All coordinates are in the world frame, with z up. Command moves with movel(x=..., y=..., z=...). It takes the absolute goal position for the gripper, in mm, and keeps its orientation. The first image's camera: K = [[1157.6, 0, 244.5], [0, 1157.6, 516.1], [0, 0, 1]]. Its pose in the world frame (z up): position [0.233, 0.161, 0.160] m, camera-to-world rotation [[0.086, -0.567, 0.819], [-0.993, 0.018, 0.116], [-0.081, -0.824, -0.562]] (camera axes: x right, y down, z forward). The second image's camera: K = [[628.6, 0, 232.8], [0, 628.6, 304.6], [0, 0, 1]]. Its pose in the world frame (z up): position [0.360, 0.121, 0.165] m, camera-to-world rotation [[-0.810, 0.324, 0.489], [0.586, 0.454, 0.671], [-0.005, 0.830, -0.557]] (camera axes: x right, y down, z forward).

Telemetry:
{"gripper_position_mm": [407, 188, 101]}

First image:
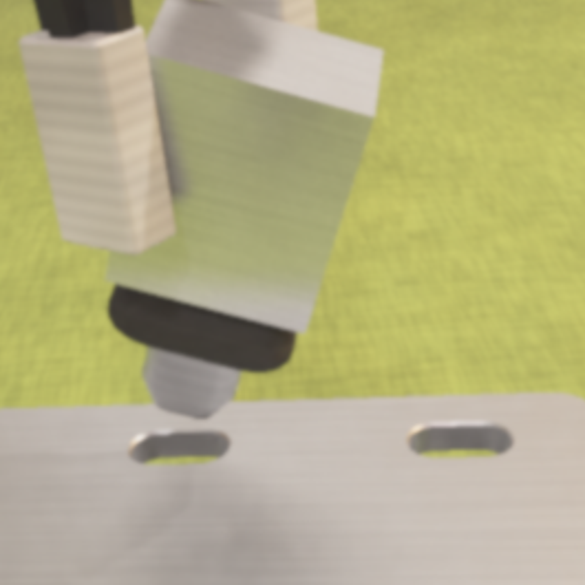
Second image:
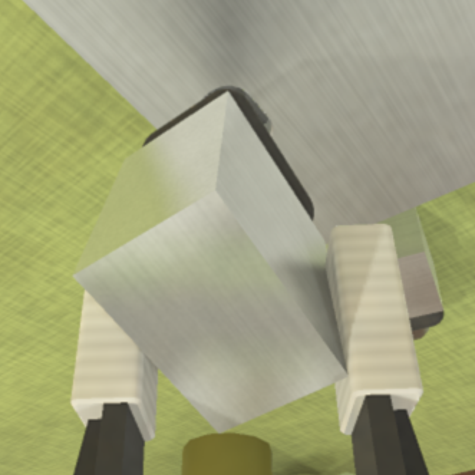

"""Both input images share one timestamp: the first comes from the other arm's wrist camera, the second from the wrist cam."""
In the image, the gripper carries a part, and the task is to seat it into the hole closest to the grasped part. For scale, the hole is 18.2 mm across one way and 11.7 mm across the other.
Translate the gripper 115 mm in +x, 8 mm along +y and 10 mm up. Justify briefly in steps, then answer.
Now at [407, 188, 101]
Move by [115, 8, 10]
x: 407 + 115 = 522
y: 188 + 8 = 196
z: 101 + 10 = 111
So: movel(x=522, y=196, z=111)
